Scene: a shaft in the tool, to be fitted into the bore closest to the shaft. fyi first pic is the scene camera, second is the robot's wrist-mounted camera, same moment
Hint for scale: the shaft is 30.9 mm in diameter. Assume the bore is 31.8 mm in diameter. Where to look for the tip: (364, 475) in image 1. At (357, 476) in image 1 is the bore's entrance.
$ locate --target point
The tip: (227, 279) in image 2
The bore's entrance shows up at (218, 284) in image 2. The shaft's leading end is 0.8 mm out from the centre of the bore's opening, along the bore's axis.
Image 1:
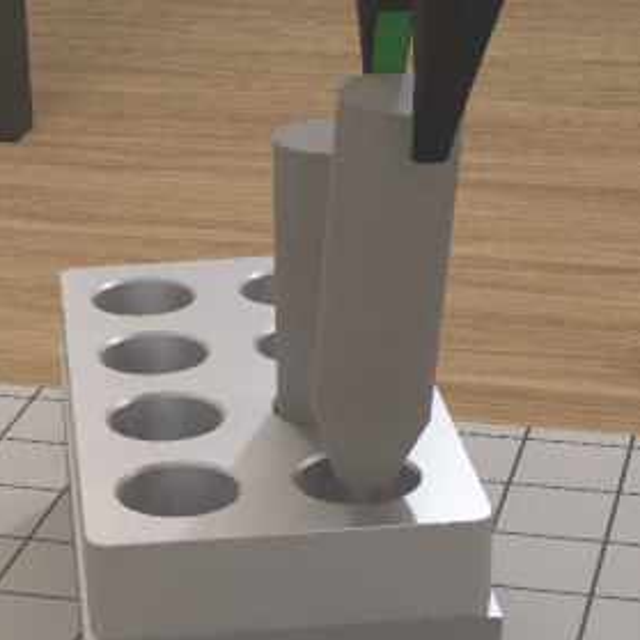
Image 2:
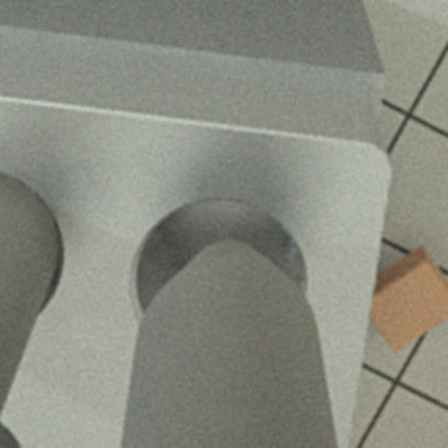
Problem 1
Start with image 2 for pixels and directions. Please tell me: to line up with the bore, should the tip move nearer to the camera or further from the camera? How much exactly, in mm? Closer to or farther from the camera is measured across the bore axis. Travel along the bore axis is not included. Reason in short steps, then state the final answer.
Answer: Image 2: tip at (227, 279), bore at (218, 284)
Image 1: tip at (364, 475), bore at (357, 476)
Let g be the gap along the axis, d the offset away from image 2's camera, and s the offset to the right in image 2
s ≈ 1.6 mm
In image 2 it looks -0.8 mm out along the axis: 0.6 g + 0.8 d - 0.01 s = -0.8
In image 1 it looks 0.2 mm out along the axis: 0.9 g - 0.09 d - 0.42 s = 0.2
Solving: g = 0.8 mm, d = -1.6 mm
Answer: further, 1.6 mm
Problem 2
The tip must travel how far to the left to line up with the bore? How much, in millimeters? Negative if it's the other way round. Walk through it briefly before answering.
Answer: Tip at (227, 279), bore at (218, 284)
Gap along the axis ≈ 0.8 mm
Pushed straight in, it lands at (227, 276)
Its miss has a component of 8.4 px to the right
Scale that way ≈ 5.25 px/mm
Offset = 8.4 / 5.25 = 1.6 mm
Answer: 1.6
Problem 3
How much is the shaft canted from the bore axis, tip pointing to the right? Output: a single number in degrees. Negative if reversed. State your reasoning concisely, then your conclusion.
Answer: Tip at (227, 279)
30 mm back along its center line: (228, 404)
If it were straight, that would be at (217, 418)
The difference has a component of 10.1 px to the right
At about 6.54 px/mm, that's 10.1 / 6.54 = 1.5 mm
Its tail end leans asin(1.5 / 30) = 3° that way, so its tip points to the left
Answer: -3
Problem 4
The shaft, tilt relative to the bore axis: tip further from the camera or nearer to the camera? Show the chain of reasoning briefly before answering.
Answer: Tip at (227, 279)
30 mm back along its center line: (228, 404)
If it were straight, that would be at (217, 418)
The difference has a component of 14.3 px nearer to the camera
At about 6.22 px/mm, that's 14.3 / 6.22 = 2.3 mm
Its tail end leans asin(2.3 / 30) = 4° that way, so its tip points further from the camera
Answer: further
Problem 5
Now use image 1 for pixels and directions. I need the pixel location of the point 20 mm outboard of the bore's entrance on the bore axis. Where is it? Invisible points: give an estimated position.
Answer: (357, 405)
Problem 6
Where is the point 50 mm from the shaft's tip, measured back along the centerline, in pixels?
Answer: (381, 298)
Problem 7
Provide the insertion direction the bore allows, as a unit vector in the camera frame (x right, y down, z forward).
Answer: [0.04, 0.89, 0.46]
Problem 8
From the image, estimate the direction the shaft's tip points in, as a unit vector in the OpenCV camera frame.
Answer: [-0.04, 0.87, 0.49]
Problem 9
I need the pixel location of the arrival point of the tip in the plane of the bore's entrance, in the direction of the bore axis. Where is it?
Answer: (364, 478)
